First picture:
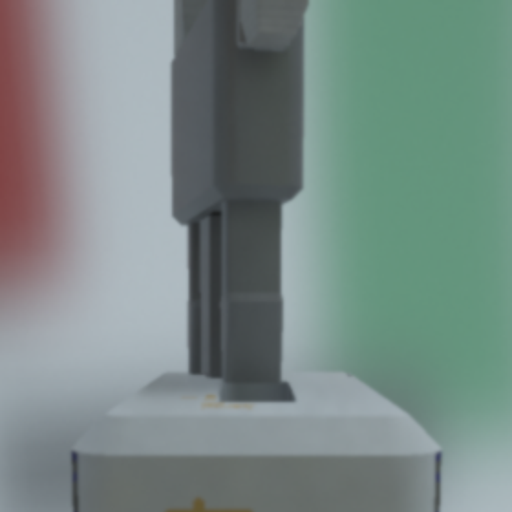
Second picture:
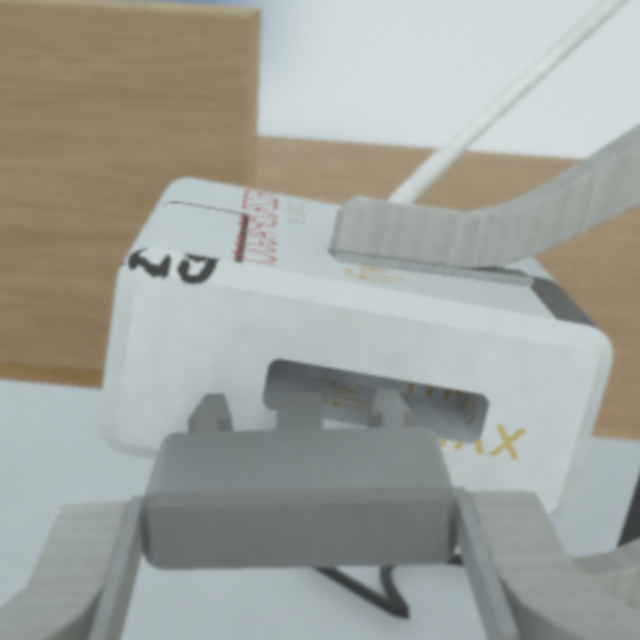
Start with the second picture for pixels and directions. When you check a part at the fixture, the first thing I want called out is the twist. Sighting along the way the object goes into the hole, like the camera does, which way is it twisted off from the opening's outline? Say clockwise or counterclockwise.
counterclockwise
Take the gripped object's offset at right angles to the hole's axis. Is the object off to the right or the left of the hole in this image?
The left
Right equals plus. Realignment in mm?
9 mm
